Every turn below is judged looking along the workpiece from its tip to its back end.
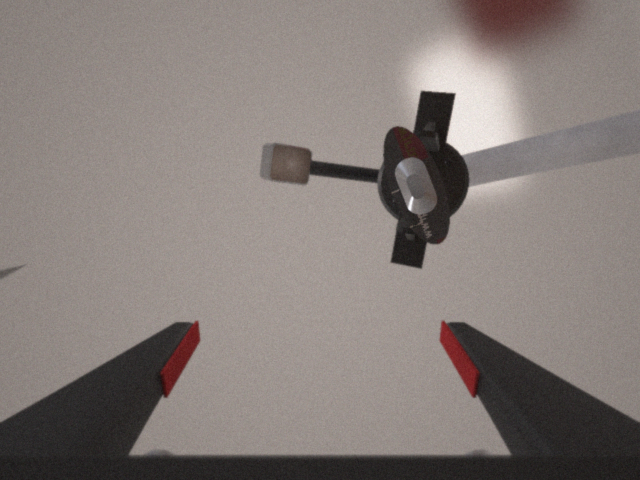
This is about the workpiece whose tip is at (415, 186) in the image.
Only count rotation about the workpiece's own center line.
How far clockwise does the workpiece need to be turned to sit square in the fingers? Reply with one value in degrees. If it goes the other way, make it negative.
31

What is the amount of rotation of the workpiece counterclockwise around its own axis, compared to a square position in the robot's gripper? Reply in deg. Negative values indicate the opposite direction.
31
